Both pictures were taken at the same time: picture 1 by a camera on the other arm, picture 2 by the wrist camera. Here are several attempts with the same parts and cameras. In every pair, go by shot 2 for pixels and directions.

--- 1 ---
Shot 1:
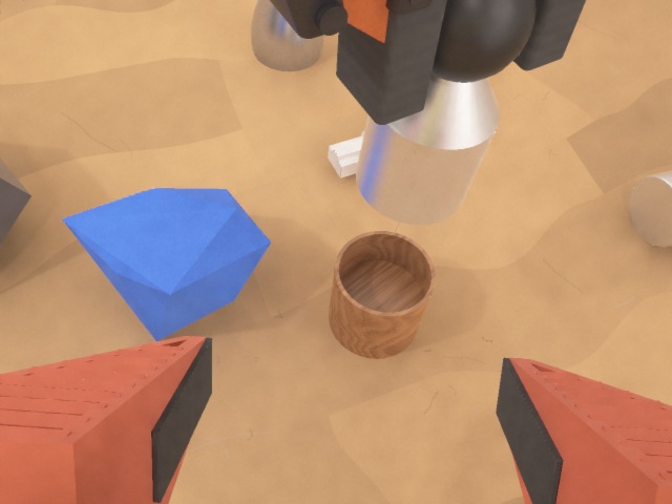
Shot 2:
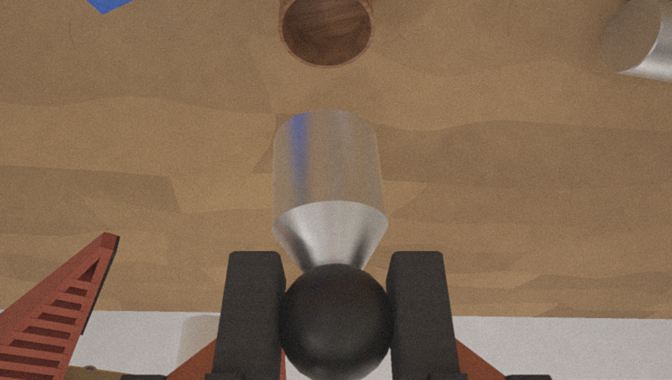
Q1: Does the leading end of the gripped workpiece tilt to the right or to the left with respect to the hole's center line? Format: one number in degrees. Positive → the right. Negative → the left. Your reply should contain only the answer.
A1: -2
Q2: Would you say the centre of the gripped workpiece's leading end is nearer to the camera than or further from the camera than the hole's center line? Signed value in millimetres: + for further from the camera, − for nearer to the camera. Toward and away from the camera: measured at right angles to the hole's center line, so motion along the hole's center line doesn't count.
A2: 1.8
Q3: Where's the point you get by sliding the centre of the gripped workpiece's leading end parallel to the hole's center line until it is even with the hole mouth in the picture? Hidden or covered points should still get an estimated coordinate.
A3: (323, 35)

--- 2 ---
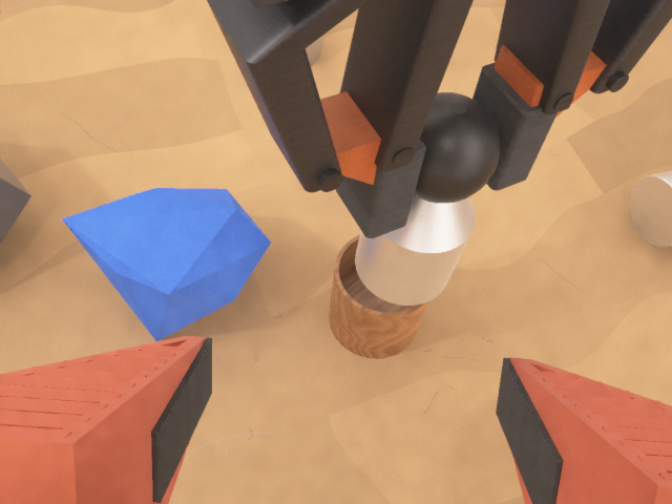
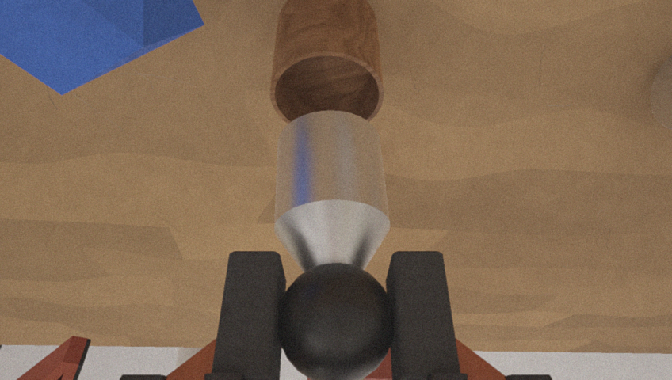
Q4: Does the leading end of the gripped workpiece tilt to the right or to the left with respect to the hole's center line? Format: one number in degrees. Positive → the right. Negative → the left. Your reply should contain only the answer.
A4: -2
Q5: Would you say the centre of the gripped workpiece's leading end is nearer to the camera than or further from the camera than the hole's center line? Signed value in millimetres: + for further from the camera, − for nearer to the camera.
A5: 5.8
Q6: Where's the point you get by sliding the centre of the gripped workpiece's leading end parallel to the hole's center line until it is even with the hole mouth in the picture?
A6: (329, 112)
